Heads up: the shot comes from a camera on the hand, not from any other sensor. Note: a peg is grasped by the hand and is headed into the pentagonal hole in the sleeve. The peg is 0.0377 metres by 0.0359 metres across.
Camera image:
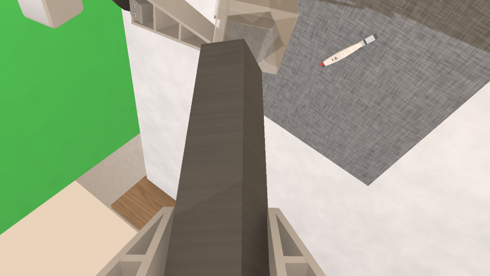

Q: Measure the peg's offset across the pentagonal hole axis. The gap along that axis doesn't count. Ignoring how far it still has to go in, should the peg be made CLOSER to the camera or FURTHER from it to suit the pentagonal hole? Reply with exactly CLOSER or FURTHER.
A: FURTHER

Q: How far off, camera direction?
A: 1.5 mm too close to the camera.

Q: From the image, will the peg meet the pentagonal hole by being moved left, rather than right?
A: No

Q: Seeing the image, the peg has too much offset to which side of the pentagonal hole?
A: The left

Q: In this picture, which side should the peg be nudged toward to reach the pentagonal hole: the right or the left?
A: It should be nudged toward the right.

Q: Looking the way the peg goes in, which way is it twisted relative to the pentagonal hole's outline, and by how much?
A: Counterclockwise, 3°

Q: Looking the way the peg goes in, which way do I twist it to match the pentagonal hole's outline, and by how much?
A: Clockwise, 3°

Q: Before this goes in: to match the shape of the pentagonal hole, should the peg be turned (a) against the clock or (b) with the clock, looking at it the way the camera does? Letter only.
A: b
